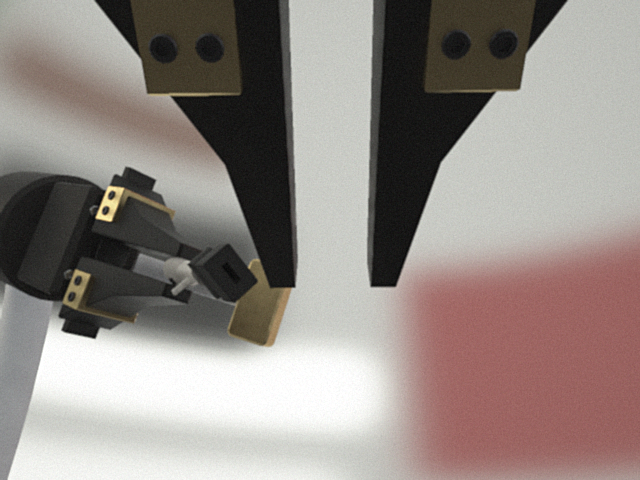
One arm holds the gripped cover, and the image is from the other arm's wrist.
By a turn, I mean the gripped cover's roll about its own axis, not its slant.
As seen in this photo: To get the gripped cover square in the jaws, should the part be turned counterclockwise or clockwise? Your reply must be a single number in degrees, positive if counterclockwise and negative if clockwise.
31
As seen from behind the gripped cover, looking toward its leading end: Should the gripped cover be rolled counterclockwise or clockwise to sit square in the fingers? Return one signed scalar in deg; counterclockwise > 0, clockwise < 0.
-31
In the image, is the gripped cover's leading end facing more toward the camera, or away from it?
toward
